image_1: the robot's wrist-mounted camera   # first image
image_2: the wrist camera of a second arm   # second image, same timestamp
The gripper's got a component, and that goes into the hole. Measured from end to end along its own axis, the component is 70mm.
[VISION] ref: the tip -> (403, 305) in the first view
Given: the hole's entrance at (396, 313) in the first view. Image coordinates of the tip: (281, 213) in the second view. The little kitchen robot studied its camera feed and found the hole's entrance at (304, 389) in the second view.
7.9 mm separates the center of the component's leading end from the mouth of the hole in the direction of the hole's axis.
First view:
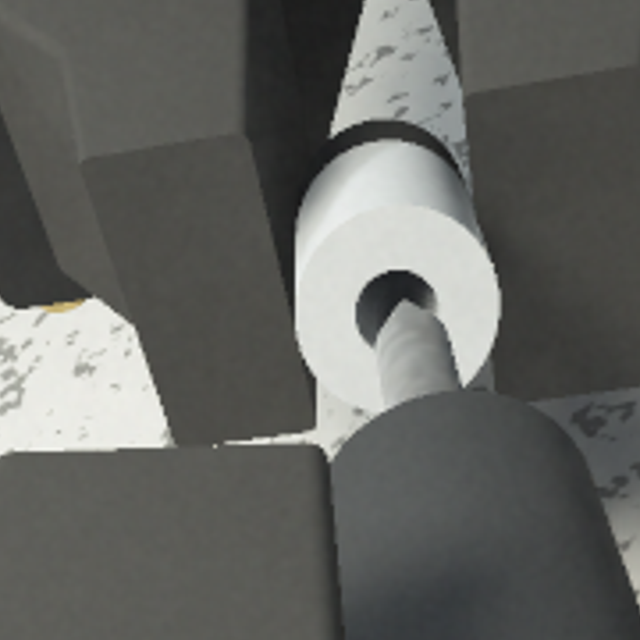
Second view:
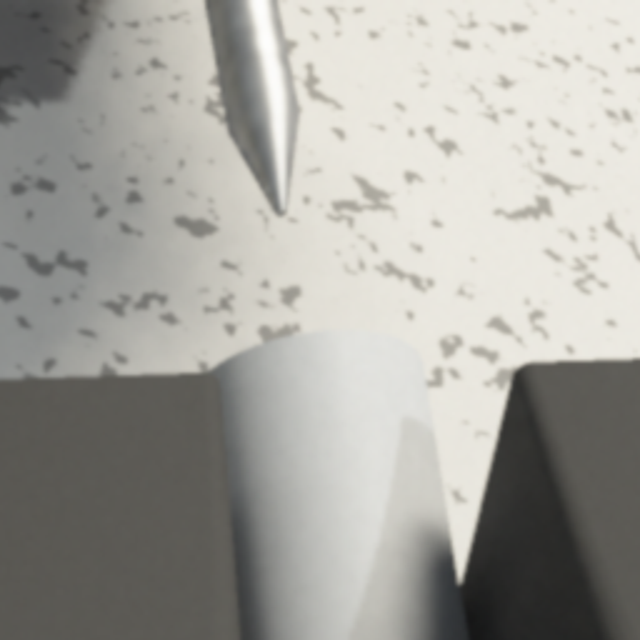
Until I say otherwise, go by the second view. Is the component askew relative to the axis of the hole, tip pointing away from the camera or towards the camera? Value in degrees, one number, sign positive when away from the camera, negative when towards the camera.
-5
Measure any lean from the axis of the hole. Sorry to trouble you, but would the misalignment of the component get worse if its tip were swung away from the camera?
No
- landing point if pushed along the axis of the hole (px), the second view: (303, 365)
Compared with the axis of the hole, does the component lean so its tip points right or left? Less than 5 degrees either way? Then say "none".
none
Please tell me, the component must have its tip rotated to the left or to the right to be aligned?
To the left.
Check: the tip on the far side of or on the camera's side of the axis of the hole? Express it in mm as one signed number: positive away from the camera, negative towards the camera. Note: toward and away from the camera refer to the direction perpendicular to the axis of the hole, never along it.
-3
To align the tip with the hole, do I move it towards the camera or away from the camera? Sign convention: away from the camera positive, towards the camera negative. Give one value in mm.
3
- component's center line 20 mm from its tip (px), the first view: (441, 480)
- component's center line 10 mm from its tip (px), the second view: (249, 47)
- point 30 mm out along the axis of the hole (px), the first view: (427, 518)
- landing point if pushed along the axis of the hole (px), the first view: (397, 264)
